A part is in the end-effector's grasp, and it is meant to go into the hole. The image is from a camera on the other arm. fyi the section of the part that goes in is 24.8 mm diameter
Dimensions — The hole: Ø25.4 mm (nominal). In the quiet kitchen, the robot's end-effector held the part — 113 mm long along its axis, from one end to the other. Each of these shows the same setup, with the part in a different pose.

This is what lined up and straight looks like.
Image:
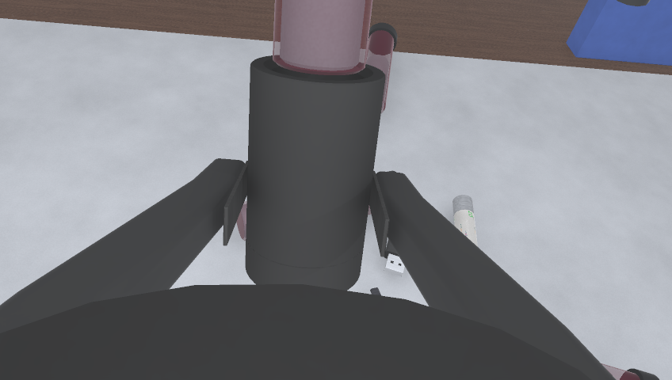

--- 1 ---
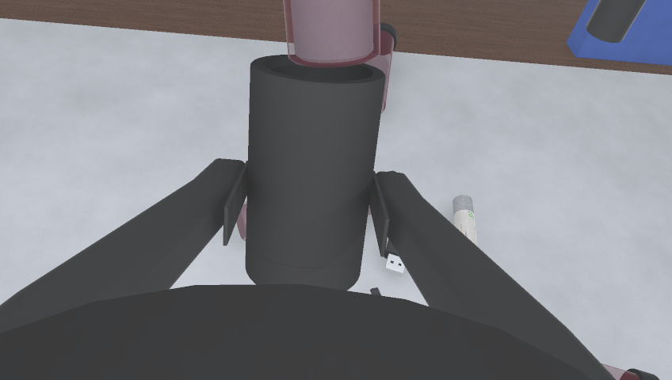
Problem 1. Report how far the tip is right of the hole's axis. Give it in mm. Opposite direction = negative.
4
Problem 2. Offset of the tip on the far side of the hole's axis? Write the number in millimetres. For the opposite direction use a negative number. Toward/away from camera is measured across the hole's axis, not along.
2
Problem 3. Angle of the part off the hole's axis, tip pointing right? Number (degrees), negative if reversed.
8
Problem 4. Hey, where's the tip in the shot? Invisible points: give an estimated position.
[334, 57]
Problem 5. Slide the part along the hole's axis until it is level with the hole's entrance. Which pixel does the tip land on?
[333, 67]

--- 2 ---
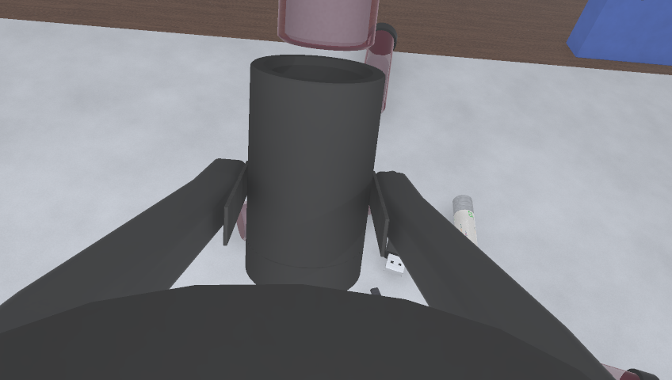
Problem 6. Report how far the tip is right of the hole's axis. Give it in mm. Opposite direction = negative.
1
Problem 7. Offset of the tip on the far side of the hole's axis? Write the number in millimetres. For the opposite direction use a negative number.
-4
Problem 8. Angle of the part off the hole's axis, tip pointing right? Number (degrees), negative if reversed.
0
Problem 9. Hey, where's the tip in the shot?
[325, 42]
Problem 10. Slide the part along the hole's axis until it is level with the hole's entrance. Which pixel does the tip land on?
[323, 70]

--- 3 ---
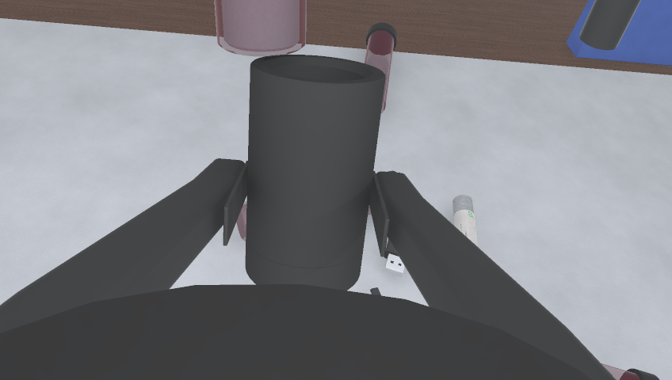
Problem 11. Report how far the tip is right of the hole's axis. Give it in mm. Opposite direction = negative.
-16
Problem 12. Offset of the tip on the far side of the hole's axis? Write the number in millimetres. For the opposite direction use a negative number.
12
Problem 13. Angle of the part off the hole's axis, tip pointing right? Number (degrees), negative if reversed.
3
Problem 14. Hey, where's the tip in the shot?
[262, 45]
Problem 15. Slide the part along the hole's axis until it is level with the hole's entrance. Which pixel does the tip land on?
[261, 54]

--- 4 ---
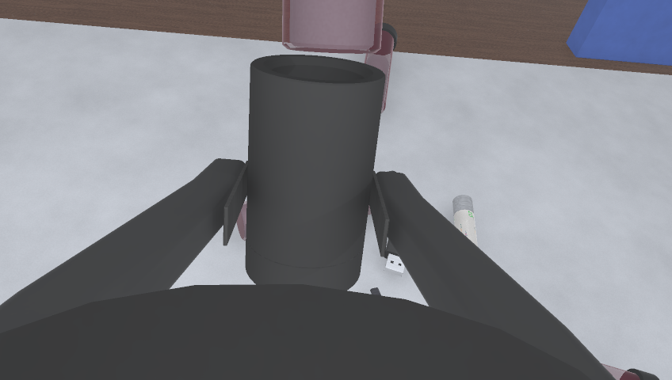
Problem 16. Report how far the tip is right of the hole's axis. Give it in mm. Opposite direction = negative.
3
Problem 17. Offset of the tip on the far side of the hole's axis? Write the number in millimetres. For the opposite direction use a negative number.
-7
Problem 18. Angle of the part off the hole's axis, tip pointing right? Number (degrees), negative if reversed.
3
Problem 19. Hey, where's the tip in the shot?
[331, 50]
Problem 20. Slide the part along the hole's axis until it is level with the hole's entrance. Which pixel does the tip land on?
[329, 73]

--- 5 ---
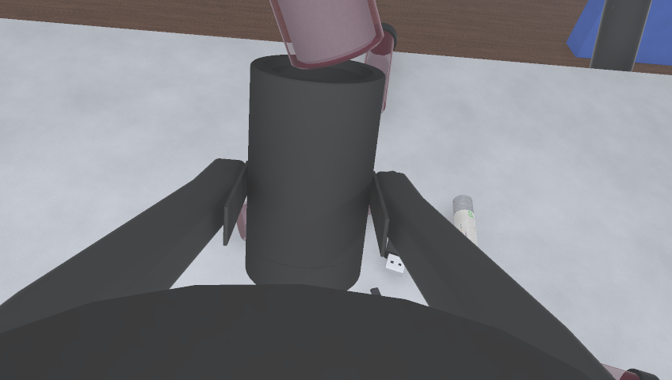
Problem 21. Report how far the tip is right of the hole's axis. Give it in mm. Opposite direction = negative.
5
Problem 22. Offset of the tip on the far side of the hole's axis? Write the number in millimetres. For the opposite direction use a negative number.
-4
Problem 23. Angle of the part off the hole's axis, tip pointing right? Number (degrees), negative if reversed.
22
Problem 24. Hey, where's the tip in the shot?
[338, 52]
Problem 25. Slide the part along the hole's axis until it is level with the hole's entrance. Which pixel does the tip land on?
[336, 72]

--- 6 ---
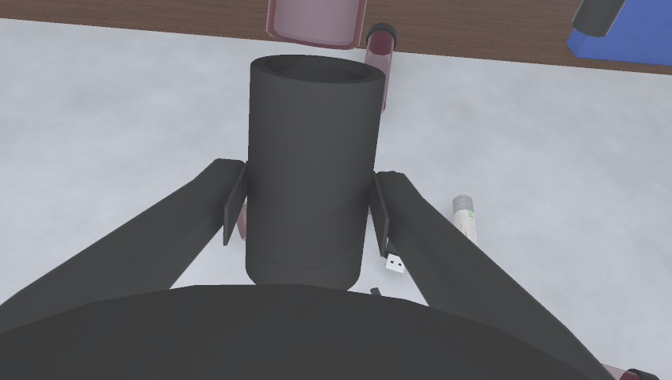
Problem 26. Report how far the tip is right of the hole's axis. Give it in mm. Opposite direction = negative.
-2
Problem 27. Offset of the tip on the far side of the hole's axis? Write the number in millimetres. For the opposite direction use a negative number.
1
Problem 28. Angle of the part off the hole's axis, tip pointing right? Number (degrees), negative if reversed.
-4
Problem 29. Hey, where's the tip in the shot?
[312, 41]
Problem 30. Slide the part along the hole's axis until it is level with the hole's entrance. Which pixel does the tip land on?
[310, 66]

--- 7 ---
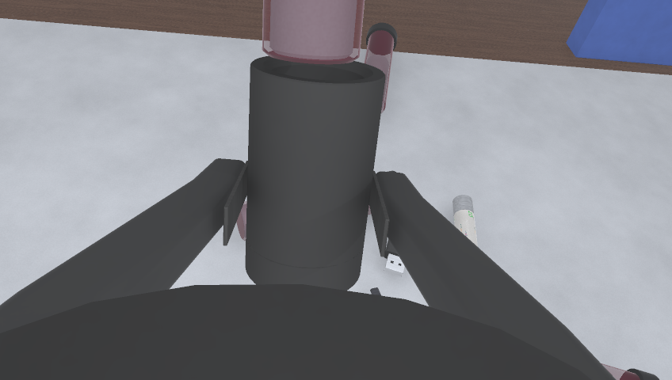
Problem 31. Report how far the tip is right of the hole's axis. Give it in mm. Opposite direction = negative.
-2
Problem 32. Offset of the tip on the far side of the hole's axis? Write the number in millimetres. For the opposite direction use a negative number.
-5
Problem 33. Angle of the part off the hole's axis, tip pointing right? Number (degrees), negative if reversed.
1
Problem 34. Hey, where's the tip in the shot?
[310, 56]
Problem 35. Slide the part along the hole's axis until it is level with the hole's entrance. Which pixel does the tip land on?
[309, 71]
